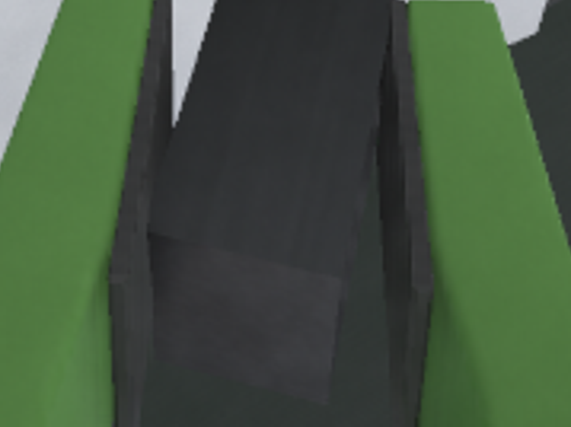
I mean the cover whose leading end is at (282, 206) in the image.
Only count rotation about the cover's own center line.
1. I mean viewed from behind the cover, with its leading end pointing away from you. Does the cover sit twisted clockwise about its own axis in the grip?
Yes

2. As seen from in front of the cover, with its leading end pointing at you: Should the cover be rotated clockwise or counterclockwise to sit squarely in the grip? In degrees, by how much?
Clockwise, 12°

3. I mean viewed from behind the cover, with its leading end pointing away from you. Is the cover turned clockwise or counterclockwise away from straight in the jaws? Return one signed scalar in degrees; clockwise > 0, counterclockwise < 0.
+12

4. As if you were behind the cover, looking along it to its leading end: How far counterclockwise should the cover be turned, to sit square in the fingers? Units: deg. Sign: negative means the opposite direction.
+12
